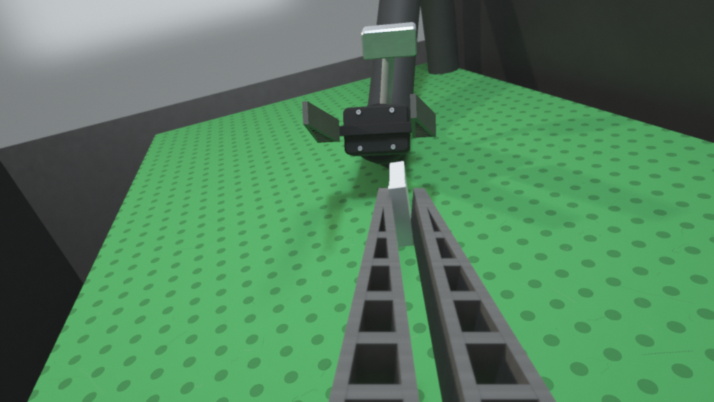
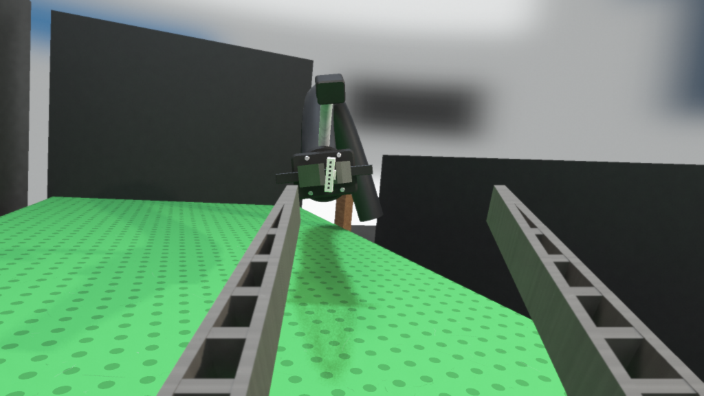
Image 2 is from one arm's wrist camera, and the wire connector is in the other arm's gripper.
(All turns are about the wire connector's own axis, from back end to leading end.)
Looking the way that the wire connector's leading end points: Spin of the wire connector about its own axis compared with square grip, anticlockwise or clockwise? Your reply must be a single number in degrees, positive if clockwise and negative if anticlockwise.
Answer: -10.7
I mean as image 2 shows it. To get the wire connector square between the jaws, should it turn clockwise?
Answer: no
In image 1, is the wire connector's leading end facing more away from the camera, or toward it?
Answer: away
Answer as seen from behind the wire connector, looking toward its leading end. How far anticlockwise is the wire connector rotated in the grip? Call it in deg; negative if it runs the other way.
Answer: 10.7
